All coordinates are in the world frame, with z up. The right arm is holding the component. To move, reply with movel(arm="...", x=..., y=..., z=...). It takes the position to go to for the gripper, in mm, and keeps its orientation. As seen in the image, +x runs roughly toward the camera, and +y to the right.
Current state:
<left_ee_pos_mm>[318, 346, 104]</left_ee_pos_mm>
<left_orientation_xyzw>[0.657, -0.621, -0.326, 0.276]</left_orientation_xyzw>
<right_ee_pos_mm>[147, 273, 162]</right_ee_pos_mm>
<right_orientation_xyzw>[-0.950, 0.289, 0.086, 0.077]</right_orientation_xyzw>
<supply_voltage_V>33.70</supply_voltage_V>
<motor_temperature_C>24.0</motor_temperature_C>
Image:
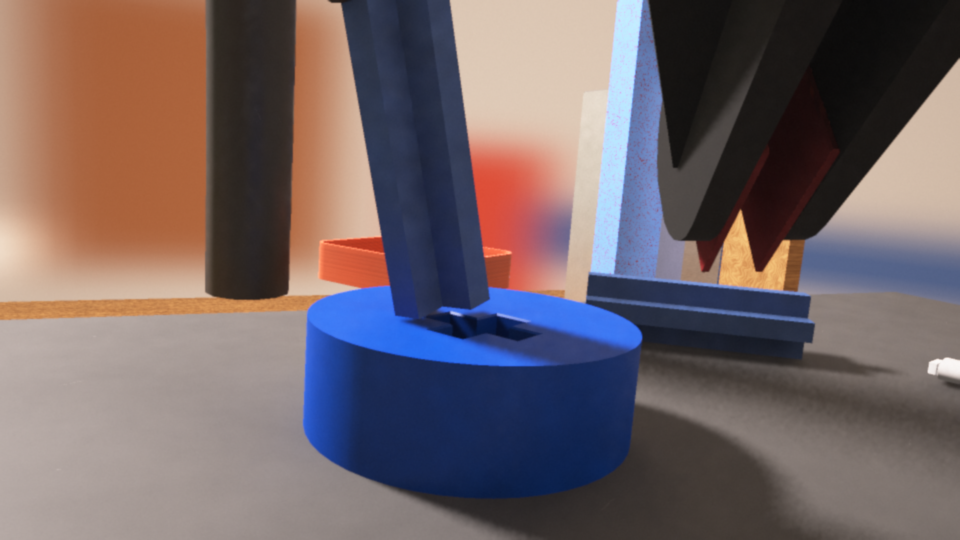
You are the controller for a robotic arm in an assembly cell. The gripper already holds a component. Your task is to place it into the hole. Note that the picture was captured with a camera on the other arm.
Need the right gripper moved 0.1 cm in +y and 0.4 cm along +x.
movel(arm="right", x=151, y=274, z=162)
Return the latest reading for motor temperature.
24.0 C
